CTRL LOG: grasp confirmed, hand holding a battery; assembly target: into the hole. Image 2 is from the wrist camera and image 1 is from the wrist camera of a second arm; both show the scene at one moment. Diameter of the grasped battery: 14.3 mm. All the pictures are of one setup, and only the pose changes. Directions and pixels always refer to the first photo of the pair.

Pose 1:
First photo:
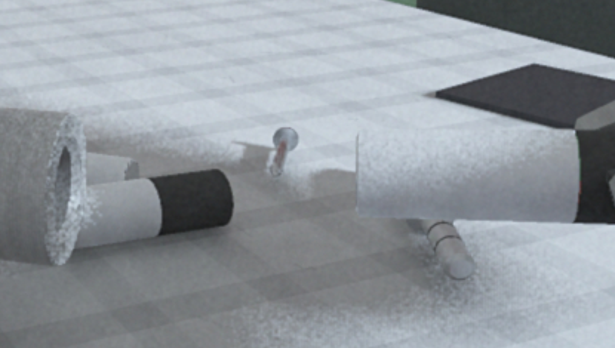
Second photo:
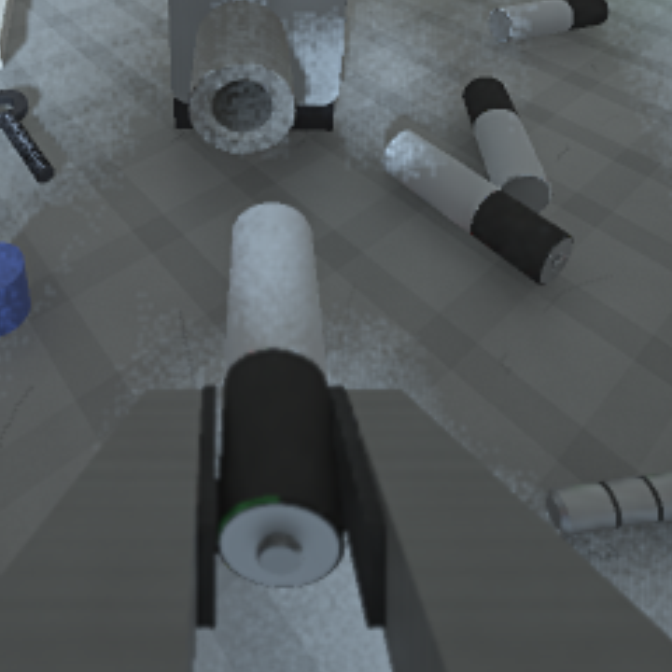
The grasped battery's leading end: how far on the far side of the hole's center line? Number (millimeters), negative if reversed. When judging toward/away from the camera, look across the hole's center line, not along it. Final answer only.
3
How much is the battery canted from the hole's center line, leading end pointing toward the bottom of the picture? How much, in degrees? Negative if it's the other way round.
4

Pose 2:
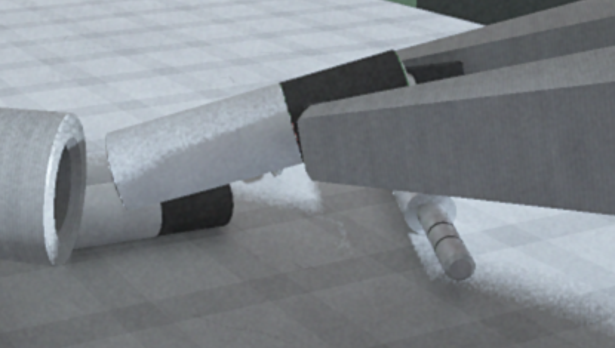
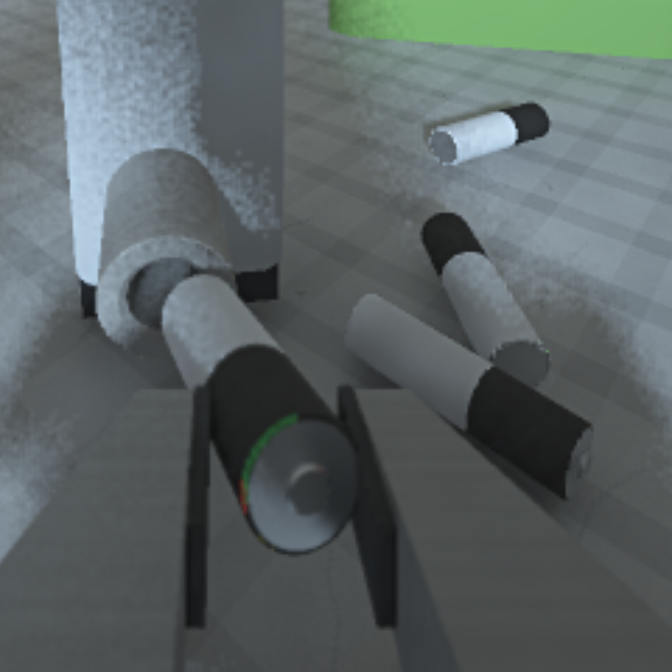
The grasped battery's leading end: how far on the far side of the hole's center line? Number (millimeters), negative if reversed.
5
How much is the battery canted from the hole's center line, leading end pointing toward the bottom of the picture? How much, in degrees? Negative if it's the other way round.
21

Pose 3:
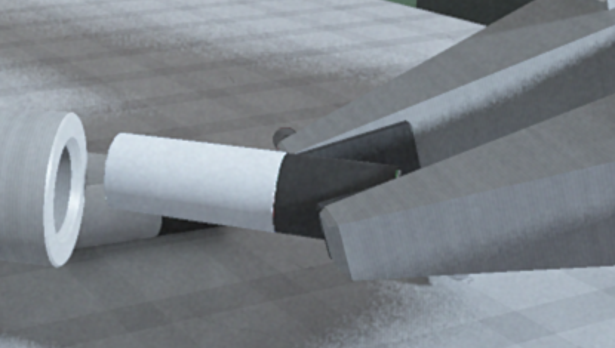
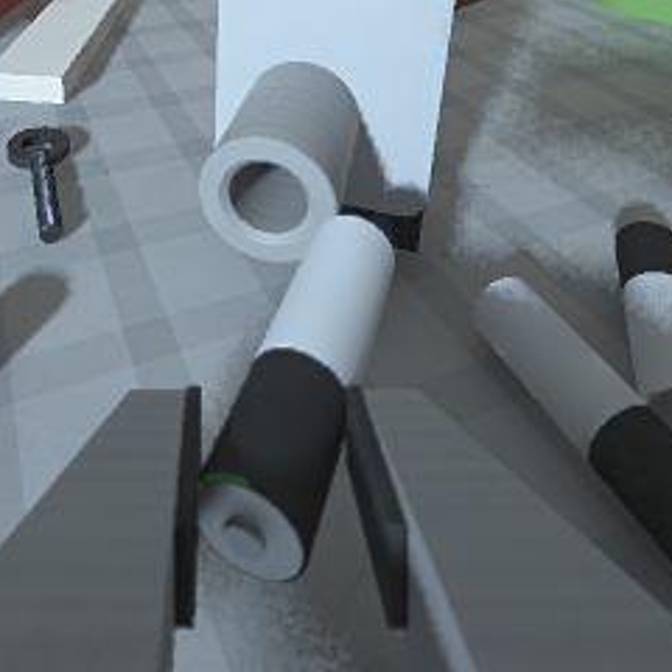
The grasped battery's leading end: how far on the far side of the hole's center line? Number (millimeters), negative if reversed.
17
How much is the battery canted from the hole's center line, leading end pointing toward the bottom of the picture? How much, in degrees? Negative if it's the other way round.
-2
